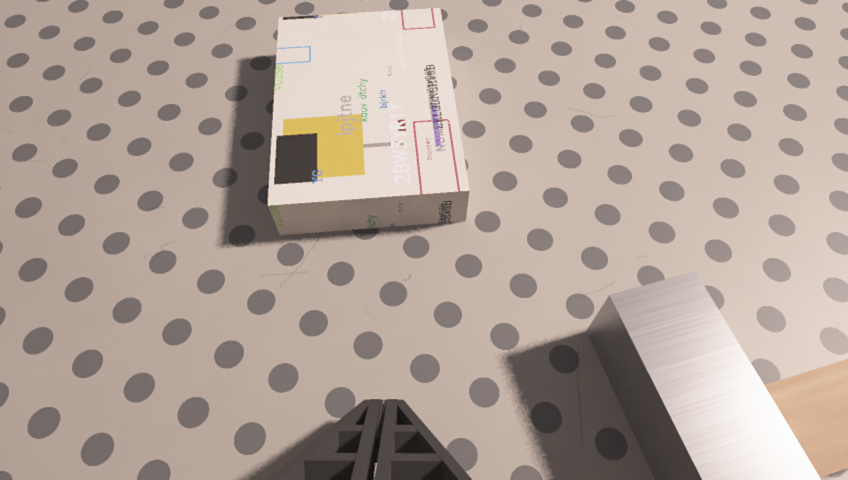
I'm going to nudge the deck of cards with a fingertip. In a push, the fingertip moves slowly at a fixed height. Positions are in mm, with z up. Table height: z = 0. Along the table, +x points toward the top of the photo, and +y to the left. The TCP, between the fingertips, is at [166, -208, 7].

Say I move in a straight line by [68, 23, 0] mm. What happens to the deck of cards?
It slides, and turns clockwise by about 10° (seen from above).

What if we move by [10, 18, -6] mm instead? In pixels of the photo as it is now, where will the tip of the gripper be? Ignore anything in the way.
[319, 380]
